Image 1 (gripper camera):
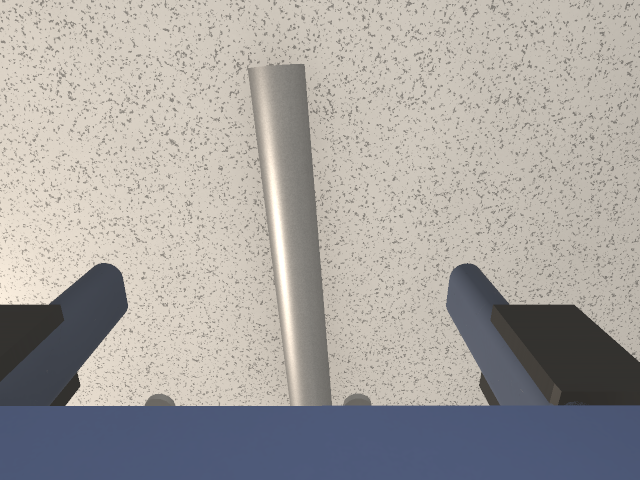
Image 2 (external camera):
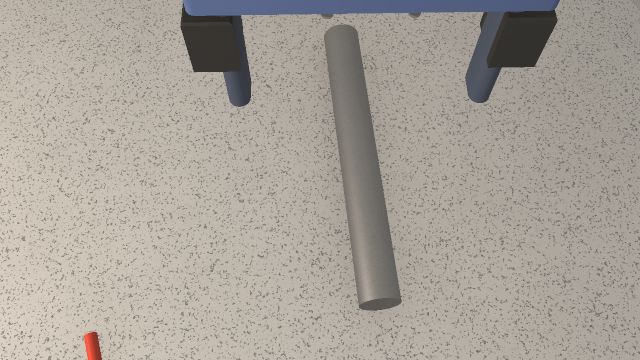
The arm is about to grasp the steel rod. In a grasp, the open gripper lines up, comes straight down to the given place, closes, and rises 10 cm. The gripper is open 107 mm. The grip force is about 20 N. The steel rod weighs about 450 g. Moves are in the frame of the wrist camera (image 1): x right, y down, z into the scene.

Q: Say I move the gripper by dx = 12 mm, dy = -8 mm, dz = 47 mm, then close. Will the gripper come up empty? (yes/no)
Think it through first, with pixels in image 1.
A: Open fingertips: [202, 258] and [442, 259]
Their height above the table: 5 mm
Way in: clear.
The fingers overlap it by 16 mm from their tips.
Width at the pads: 20 mm
Once gripped, the pads press on it head-on.
Weight: about 450 g
Center of mass: [297, 272], 4 mm horizontally from the middle of where it's gripped
The pads can hold that.
Answer: no

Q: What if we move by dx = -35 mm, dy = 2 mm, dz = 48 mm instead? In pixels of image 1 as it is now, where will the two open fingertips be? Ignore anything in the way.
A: [96, 280] and [336, 280]

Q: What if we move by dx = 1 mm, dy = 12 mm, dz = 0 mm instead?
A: [130, 327] and [450, 327]

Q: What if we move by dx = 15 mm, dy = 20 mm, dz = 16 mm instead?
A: [185, 339] and [474, 339]

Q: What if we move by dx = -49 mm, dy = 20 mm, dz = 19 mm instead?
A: [19, 337] and [301, 337]

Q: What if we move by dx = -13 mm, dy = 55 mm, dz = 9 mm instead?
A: [102, 441] and [404, 441]

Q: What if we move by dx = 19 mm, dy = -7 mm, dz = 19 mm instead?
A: [199, 265] and [481, 266]
